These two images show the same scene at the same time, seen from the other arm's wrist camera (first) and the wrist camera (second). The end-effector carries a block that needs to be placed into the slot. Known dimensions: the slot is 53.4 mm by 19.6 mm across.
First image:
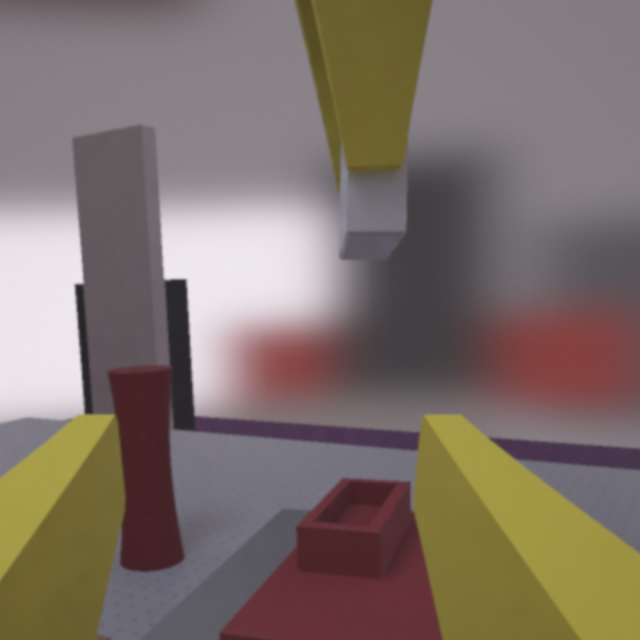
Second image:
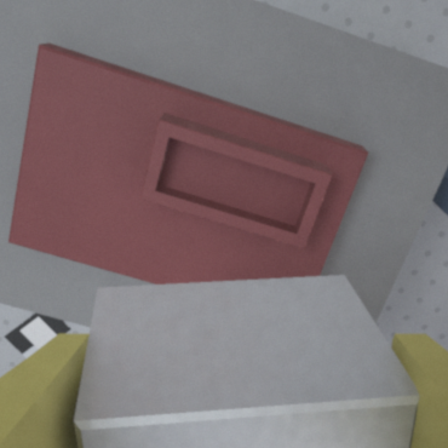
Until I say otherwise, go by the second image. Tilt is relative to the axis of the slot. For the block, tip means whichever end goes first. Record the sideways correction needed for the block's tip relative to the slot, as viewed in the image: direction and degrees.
Right, 7°

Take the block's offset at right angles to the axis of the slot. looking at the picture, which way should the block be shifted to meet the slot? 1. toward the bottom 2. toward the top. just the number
2

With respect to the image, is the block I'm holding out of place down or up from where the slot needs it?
down

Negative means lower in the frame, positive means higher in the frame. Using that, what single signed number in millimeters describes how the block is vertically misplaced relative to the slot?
-6 mm

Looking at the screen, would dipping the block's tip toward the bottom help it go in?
Yes

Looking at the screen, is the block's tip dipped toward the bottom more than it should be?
No

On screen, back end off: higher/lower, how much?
Lower, 3°

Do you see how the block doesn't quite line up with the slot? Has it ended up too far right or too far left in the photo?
It's ended up too far left.

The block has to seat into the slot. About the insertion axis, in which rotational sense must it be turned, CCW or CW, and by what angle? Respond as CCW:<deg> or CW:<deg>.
CW:17
